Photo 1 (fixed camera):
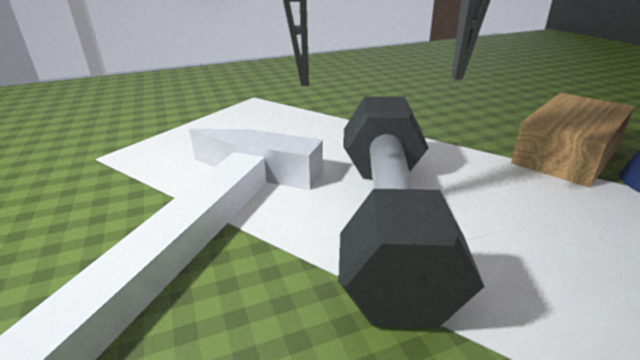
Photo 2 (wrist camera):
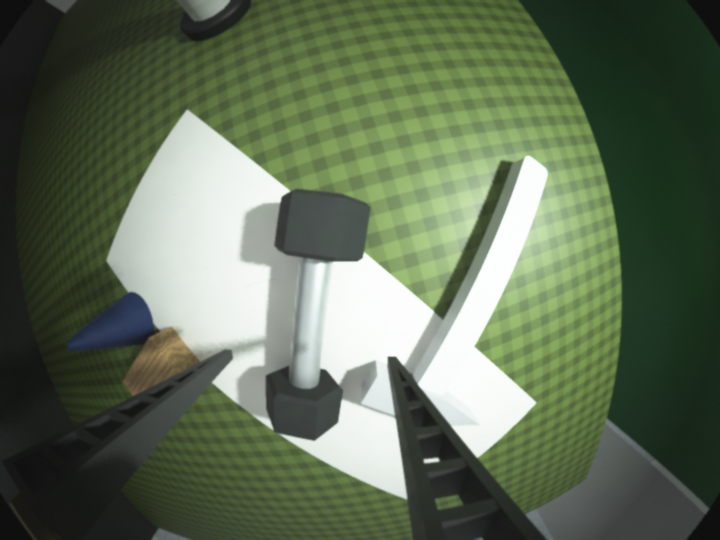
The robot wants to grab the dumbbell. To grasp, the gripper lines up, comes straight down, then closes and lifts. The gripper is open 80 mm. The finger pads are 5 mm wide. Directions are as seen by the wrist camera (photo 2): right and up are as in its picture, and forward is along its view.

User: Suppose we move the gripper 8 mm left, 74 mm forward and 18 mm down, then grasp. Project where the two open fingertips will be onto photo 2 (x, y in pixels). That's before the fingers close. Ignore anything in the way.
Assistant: (266, 347) and (366, 350)

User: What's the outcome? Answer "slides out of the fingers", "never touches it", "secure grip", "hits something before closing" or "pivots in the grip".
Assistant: pivots in the grip

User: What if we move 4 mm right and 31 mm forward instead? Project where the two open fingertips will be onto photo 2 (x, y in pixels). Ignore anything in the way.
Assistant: (260, 340) and (389, 343)

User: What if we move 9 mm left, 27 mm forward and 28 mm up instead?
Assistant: (236, 296) and (366, 297)

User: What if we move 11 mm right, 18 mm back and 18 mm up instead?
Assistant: (232, 329) and (418, 332)

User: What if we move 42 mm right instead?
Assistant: (309, 360) and (468, 356)
